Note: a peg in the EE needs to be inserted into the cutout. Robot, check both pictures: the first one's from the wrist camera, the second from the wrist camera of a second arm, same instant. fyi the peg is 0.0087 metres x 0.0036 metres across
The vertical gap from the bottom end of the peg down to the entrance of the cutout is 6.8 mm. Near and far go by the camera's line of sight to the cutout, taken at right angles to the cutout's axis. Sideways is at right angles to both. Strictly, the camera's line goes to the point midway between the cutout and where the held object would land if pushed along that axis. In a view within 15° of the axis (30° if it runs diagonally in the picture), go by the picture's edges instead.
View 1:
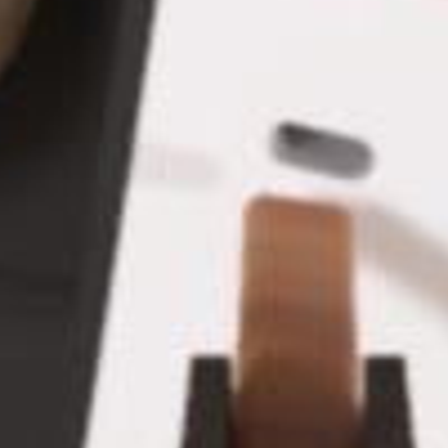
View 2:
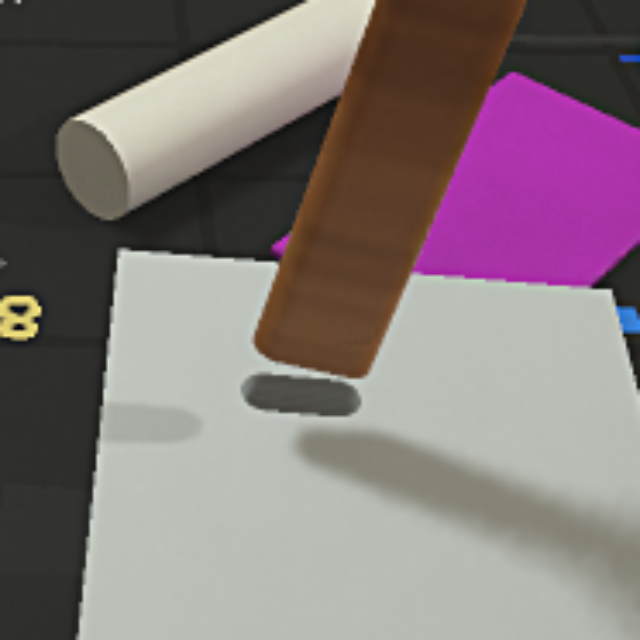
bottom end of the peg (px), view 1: (297, 218)
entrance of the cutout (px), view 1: (320, 151)
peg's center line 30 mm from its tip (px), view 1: (297, 398)
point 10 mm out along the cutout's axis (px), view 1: (297, 201)
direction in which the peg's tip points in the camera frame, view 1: [0.00, -0.45, 0.89]
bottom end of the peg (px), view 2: (310, 355)
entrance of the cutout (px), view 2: (300, 395)
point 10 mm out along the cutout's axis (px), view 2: (315, 295)
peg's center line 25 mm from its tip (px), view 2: (423, 69)
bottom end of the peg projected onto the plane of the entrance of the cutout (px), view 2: (300, 423)
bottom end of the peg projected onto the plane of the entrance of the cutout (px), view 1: (313, 184)
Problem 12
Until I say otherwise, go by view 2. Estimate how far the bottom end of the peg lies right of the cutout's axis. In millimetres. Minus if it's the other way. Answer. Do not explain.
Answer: 0.3
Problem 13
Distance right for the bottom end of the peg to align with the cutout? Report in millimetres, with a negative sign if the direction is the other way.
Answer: -0.3
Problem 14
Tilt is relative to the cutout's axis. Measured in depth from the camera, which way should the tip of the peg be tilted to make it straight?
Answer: Away from the camera
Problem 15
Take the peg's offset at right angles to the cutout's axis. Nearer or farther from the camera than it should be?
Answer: nearer
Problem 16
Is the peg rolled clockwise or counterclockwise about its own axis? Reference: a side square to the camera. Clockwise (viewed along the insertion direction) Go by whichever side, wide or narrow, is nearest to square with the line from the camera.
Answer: counterclockwise
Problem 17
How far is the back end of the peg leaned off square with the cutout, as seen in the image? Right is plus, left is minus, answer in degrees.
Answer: 10.0°
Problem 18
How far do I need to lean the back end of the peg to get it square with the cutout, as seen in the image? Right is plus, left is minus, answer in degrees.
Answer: -10.0°
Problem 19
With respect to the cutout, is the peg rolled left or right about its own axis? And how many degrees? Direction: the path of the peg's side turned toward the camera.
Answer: right, 0.3°
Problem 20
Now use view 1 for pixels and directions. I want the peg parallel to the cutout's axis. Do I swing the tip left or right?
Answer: right
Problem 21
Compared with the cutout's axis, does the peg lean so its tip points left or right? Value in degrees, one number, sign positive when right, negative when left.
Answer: -9.7
